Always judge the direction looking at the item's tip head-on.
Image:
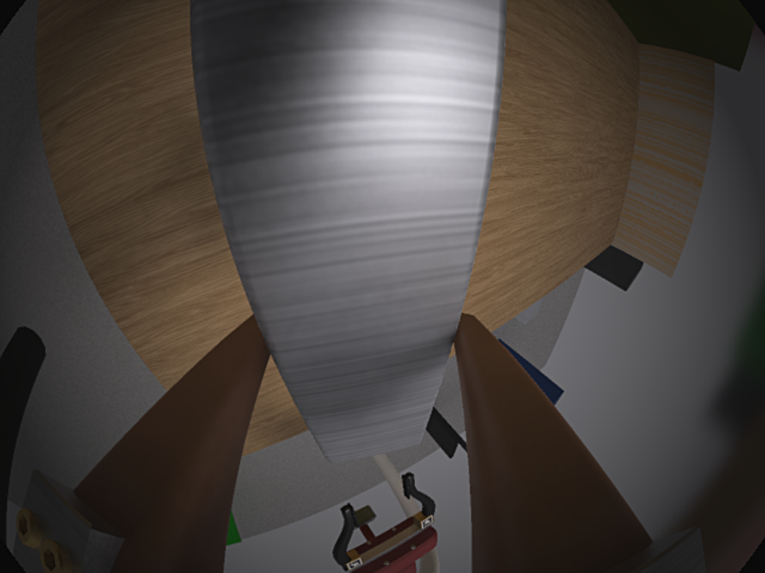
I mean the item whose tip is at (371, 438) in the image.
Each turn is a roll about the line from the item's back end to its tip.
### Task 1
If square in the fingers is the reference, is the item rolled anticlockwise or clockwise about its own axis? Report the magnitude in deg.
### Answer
17° clockwise
